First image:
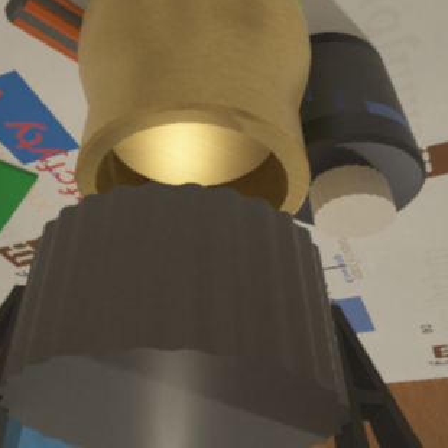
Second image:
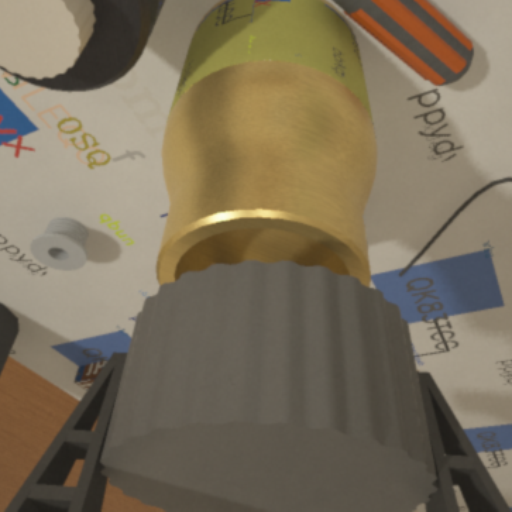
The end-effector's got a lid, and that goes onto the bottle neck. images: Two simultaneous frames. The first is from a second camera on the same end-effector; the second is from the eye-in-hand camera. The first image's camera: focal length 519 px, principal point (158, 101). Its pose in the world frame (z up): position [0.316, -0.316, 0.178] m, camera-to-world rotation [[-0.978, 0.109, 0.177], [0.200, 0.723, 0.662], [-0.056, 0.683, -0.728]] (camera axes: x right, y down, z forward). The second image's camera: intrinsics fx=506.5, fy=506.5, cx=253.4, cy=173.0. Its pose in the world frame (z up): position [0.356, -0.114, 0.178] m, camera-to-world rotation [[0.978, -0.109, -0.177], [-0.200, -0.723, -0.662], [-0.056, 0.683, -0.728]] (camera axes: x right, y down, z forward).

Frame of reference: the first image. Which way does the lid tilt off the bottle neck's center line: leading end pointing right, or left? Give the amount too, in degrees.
0°
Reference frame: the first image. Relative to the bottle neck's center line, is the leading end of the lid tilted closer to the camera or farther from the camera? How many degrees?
0°
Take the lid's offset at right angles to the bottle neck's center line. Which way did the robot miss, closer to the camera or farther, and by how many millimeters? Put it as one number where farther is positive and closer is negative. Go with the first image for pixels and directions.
+4.1 mm
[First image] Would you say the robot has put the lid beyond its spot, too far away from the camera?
Yes
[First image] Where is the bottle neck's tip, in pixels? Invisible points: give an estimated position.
(190, 190)
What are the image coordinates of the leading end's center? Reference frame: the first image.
(176, 268)
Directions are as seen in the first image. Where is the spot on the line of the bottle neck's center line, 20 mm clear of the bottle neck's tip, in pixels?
(189, 270)
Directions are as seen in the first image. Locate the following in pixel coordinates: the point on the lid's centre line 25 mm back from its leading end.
(171, 397)
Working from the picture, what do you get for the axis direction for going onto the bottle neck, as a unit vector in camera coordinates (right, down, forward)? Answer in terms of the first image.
[0.06, -0.68, 0.73]
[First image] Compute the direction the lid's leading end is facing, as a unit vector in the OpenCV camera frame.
[0.06, -0.68, 0.73]
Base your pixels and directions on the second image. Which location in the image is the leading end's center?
(270, 342)
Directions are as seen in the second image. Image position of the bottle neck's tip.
(262, 286)
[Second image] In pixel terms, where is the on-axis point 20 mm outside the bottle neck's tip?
(258, 361)
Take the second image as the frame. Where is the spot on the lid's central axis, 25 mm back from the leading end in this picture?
(266, 467)
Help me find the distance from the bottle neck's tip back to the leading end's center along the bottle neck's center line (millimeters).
17.5 mm
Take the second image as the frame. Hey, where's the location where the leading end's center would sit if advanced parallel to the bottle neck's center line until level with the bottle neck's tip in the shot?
(273, 276)
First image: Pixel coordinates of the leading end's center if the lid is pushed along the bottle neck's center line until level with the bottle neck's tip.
(178, 200)
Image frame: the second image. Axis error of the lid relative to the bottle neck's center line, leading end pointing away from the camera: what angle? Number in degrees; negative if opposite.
0
